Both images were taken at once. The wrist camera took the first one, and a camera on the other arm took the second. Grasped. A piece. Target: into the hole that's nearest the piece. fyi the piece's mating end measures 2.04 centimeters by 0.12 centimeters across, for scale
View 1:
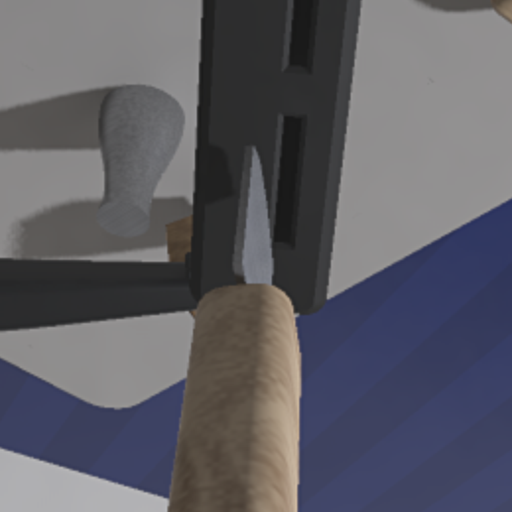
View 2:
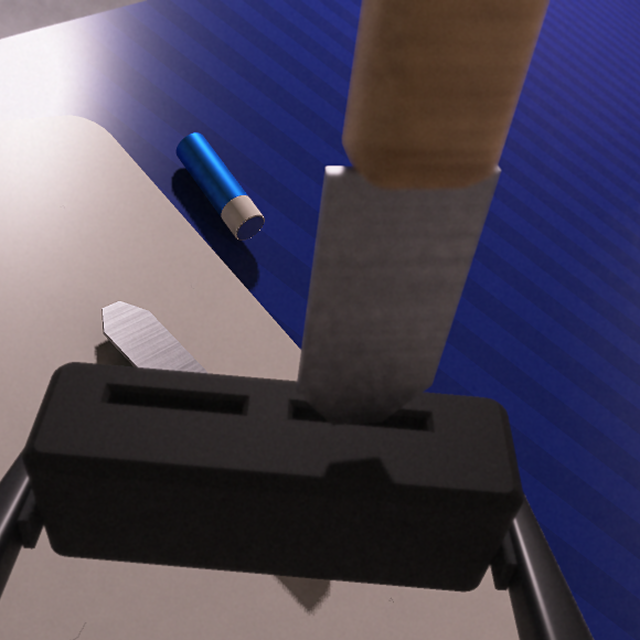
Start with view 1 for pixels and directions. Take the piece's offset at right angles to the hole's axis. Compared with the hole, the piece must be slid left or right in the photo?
Right
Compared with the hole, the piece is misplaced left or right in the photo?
Left
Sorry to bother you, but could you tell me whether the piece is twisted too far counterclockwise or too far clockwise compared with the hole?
Counterclockwise
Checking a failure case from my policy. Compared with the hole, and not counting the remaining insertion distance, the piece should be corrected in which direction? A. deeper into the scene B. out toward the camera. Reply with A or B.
A
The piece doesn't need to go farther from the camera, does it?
Yes, it does.
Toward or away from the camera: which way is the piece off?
Toward the camera
